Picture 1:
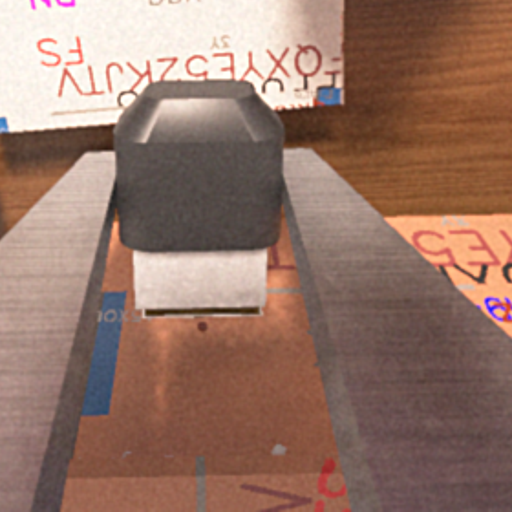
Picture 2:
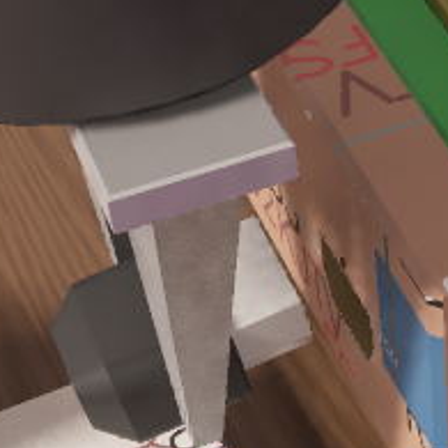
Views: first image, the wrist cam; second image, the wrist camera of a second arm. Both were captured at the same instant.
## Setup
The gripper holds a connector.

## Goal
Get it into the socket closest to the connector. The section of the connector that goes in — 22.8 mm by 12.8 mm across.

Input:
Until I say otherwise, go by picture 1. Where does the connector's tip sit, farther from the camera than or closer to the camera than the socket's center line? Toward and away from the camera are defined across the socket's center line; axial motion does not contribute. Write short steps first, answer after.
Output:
Picture 1: tip at (199, 285), socket at (201, 289)
Picture 2: tip at (287, 283), socket at (347, 302)
Let g be the gap along the axis, d the offset away from picture 1's camera, and s the offset to the right in picture 1
s ≈ -0.4 mm
In picture 1 it looks 0.8 mm out along the axis: 0.7 g + 0.71 d = 0.8
In picture 2 it looks 8.4 mm out along the axis: 0.98 g + 0.16 d + 0.15 s = 8.4
Solving: g = 10.1 mm, d = -8.8 mm
Answer: Closer

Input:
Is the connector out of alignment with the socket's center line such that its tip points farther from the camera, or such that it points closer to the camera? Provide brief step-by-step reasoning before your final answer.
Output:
If it were straight, the connector would be seen about 45° from end-on
It's seen about 54° from end-on
Its rear end leans 54 - 45 = 9° farther from the camera, so its tip points closer to the camera
Answer: Closer
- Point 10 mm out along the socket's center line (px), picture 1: (201, 251)
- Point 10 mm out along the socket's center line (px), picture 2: (292, 320)
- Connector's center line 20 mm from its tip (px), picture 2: (175, 332)
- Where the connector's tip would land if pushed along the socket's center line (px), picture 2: (344, 265)
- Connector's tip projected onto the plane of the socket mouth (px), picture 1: (200, 325)
